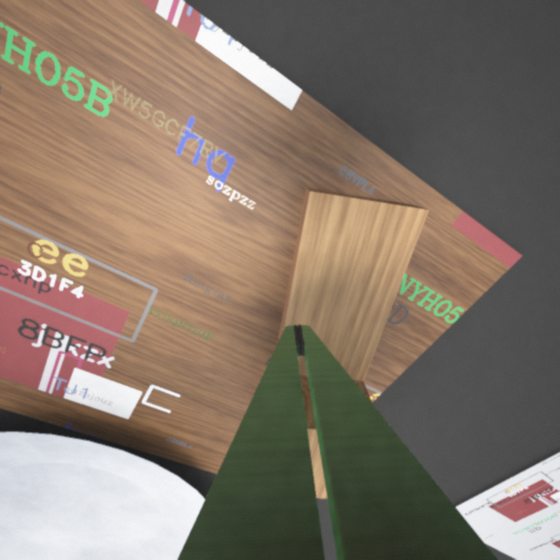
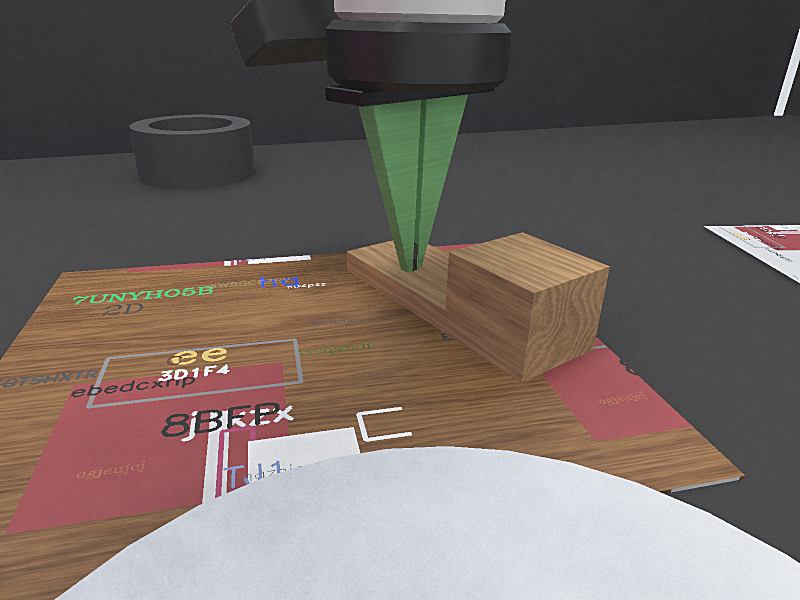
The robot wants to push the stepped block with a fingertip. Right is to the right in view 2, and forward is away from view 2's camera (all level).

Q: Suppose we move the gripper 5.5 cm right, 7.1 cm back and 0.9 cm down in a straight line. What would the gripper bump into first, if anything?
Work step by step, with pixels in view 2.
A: Path of the gripper's tip: (411, 269) to (539, 355)
Height above the table: 2.1 cm to 1.2 cm
After 3.1 cm, a finger hits the stepped block at (449, 251).
Answer: The stepped block
